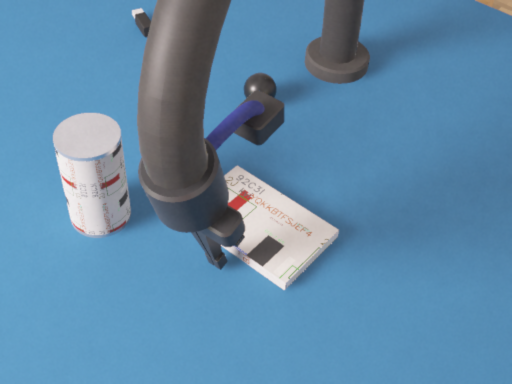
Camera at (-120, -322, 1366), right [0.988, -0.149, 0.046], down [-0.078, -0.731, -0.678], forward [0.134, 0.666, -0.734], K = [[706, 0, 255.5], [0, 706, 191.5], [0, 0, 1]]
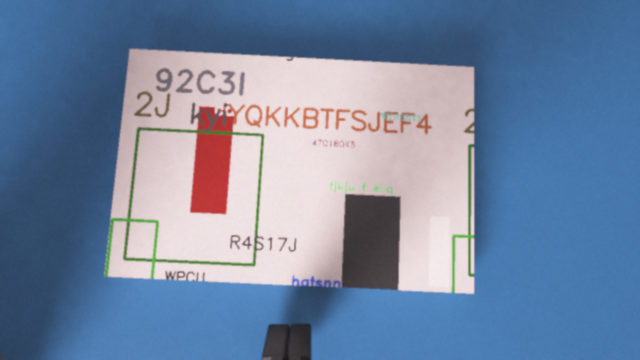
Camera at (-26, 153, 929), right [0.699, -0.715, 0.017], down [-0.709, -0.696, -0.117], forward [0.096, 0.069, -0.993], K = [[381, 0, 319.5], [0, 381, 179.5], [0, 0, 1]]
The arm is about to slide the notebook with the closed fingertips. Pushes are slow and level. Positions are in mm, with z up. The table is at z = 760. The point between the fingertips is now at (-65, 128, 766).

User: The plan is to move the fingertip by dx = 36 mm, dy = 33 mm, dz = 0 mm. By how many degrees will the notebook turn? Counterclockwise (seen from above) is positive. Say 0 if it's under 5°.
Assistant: 0

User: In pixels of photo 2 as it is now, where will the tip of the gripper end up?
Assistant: (295, 217)

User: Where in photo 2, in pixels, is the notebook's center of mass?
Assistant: (297, 169)

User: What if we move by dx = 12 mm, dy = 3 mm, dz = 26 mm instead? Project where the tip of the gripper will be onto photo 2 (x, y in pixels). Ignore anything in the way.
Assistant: (303, 328)
